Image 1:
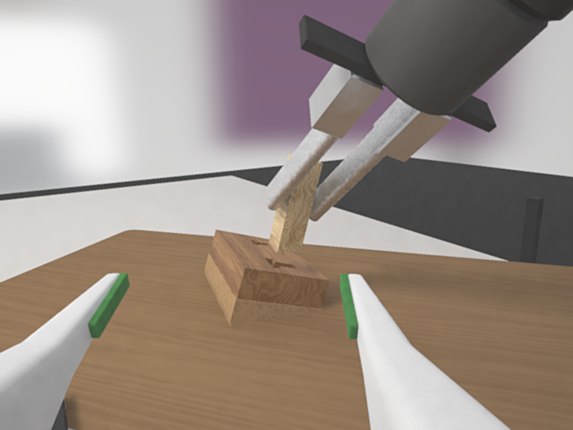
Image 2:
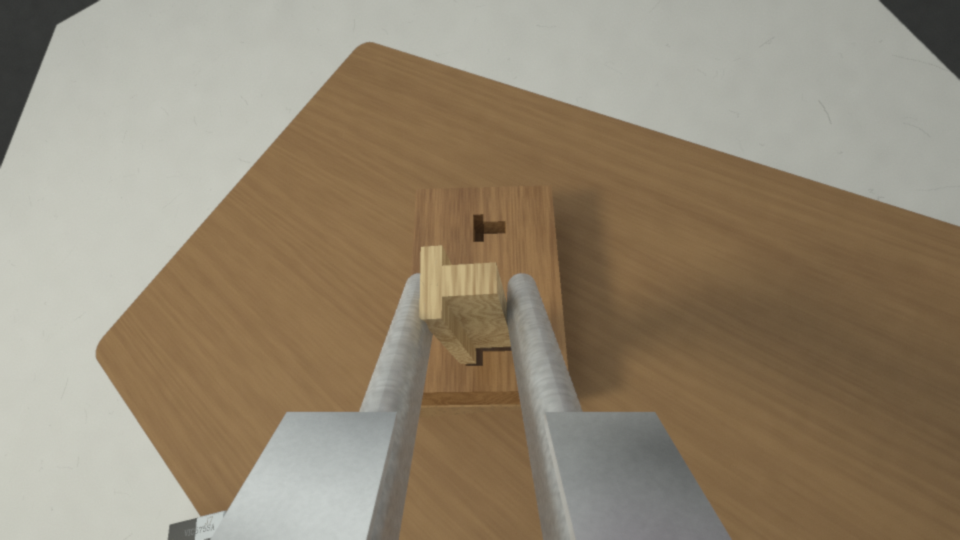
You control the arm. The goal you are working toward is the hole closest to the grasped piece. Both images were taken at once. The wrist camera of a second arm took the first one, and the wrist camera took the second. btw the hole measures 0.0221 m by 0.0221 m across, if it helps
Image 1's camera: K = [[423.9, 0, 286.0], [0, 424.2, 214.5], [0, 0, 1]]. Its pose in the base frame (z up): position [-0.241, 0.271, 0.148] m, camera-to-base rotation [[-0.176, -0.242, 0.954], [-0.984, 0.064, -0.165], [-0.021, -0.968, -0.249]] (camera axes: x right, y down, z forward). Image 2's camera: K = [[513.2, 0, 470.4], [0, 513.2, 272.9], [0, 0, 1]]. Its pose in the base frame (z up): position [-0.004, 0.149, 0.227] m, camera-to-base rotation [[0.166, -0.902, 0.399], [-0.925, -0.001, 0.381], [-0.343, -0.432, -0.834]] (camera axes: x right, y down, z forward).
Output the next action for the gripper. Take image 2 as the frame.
Tilt the grasped piece's rear end 6° right and 7° to the far side, pivoting on its tip. Move the grasped piece 2.1 mm right and 3.3 mm to the far side. Then slide it straight in.
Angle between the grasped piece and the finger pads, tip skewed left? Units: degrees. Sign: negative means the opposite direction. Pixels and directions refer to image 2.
-8
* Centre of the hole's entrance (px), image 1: (282, 264)
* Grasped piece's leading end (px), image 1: (285, 248)
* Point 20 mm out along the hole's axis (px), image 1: (288, 239)
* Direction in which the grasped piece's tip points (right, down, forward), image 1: [-0.22, 0.93, 0.29]
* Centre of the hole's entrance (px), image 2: (491, 340)
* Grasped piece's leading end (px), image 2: (486, 336)
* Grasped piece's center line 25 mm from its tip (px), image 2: (478, 320)
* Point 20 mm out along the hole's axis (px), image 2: (491, 322)
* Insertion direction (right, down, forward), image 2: [0.05, 0.46, 0.89]
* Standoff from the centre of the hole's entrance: 13.7 mm
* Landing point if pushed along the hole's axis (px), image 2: (487, 347)
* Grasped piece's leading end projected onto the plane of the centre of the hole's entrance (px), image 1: (281, 265)
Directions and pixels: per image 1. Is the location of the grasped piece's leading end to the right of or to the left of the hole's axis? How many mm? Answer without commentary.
Left, 0.5 mm
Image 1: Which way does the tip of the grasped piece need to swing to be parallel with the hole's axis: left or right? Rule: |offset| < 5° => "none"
none
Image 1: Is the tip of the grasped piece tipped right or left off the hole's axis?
Right
